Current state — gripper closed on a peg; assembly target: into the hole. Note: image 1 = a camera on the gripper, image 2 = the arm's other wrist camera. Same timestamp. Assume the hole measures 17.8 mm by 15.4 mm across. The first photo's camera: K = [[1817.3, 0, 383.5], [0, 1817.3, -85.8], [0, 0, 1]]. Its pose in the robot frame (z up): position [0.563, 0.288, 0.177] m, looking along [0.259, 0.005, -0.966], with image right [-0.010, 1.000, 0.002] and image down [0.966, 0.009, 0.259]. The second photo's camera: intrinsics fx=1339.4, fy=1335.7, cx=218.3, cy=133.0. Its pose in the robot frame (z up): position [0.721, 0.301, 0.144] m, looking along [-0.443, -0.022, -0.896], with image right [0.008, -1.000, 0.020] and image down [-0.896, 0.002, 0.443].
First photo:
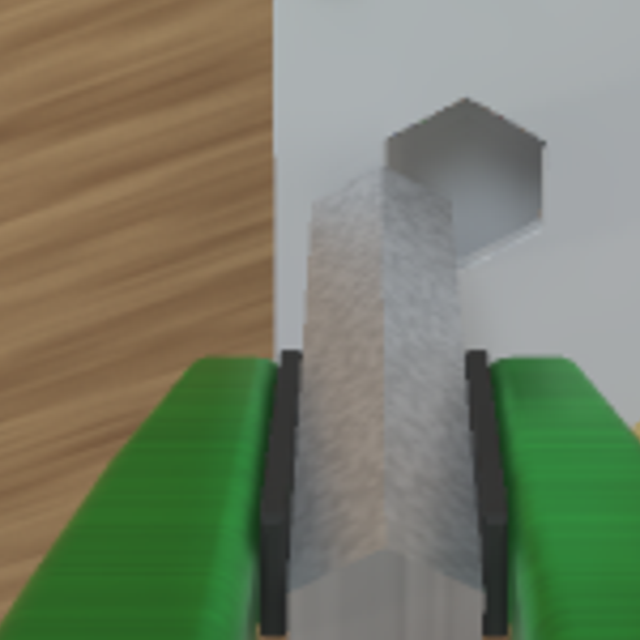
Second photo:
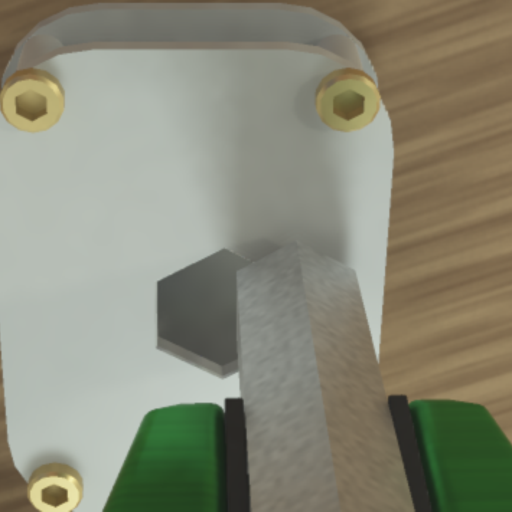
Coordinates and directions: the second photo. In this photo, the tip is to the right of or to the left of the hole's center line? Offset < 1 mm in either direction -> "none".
right
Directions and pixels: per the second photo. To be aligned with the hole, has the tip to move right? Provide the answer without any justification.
no
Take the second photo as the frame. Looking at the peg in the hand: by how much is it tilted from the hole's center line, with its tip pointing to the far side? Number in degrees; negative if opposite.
5
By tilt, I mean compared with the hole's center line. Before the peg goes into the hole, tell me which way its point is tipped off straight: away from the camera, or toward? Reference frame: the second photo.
Away
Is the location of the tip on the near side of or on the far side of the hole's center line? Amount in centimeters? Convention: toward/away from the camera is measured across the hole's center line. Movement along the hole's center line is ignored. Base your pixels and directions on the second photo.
0.3 cm to the near side
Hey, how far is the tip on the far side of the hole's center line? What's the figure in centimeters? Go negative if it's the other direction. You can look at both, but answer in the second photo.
-0.3
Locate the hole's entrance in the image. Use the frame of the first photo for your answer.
[464, 185]
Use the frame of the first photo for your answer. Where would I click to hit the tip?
[381, 236]
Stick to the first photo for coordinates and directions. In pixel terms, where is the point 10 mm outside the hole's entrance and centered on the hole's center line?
[469, 229]
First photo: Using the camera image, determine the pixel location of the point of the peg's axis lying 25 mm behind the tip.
[383, 391]
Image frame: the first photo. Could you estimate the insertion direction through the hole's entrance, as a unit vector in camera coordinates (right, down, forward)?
[0.00, -0.26, 0.97]
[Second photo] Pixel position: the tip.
[295, 301]
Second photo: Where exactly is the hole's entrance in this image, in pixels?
[223, 315]
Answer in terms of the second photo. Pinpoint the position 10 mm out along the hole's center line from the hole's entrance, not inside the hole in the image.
[225, 366]
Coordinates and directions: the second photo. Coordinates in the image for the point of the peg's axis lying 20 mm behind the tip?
[309, 397]
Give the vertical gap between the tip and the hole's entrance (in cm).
0.3
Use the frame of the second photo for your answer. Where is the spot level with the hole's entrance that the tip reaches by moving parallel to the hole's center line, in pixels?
[293, 285]
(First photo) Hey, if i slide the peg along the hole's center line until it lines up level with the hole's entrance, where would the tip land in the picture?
[381, 222]
